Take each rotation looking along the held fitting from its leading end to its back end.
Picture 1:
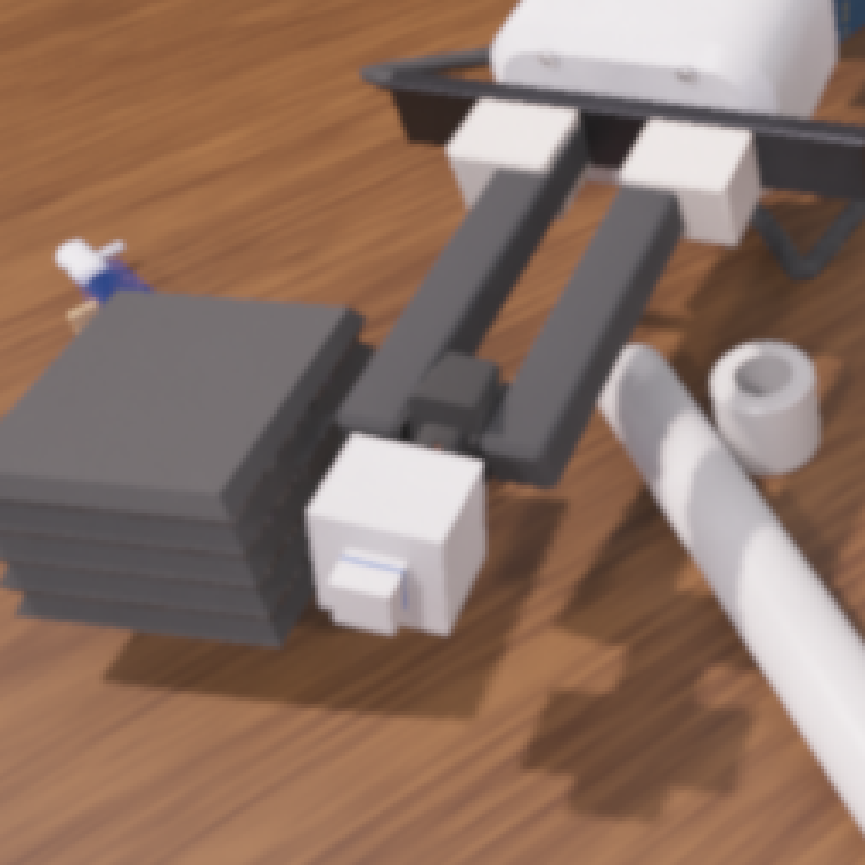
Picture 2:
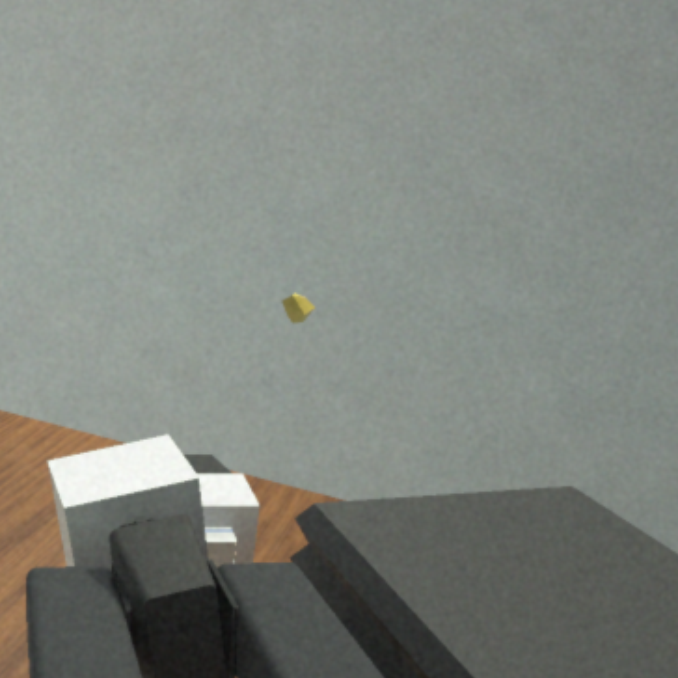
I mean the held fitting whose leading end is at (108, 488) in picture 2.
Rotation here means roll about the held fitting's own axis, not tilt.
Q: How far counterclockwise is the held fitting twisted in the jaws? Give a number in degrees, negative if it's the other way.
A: -9.7
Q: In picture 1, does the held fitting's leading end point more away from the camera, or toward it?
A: toward
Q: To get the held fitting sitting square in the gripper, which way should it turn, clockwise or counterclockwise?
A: counterclockwise
